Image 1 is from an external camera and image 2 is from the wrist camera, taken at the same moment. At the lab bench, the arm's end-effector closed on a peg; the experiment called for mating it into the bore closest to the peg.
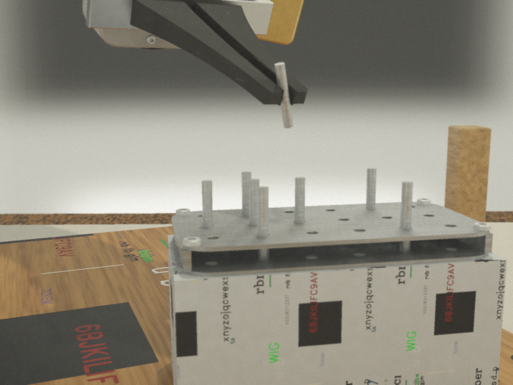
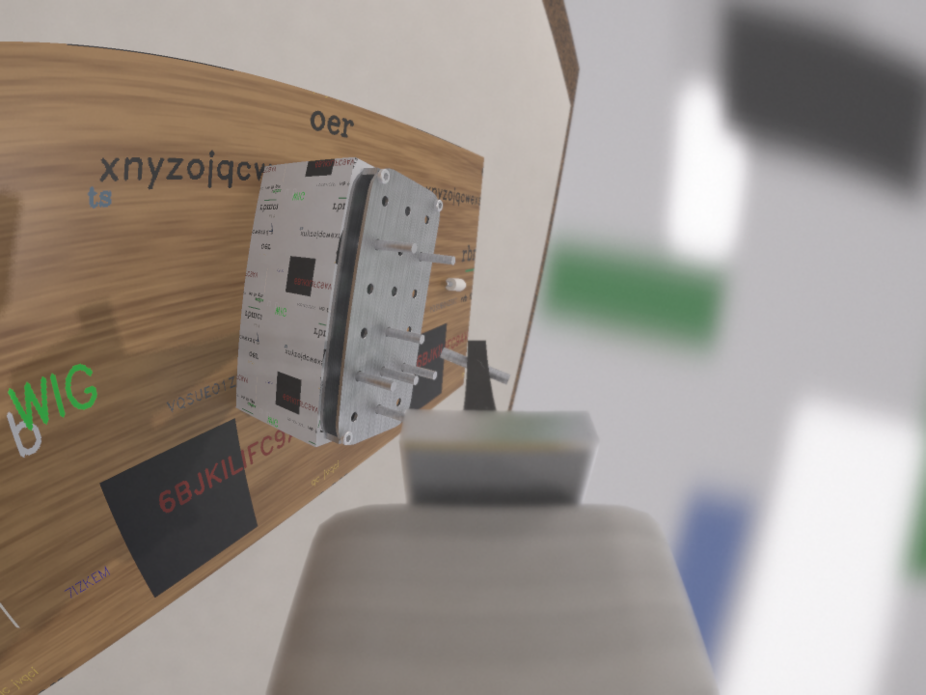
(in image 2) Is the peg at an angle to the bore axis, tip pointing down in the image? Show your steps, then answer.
Tip at [442, 352]
20 mm back along its center line: [489, 372]
If it were straight, that would be at [490, 363]
The difference has a component of 8.5 px down in the image
At about 2.64 px/mm, that's 8.5 / 2.64 = 3.2 mm
Its tail end leans asin(3.2 / 20) = 9° that way, so its tip points up in the image
=> no

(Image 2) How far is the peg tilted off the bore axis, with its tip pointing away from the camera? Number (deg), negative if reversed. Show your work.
If it were straight, the peg would be seen about 65° from end-on
It's seen about 81° from end-on
Its tail end leans 81 - 65 = 16° away from the camera, so its tip points towards the camera
=> -16
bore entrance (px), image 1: [289, 211]
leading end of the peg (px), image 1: [288, 126]
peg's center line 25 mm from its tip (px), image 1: [280, 70]
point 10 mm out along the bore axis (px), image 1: [289, 189]
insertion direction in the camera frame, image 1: [0.01, 0.98, 0.18]
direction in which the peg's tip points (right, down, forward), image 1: [0.16, 0.89, 0.43]
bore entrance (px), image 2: [364, 333]
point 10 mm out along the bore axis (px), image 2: [382, 337]
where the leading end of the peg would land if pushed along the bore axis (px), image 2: [364, 334]
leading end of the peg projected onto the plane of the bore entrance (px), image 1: [288, 212]
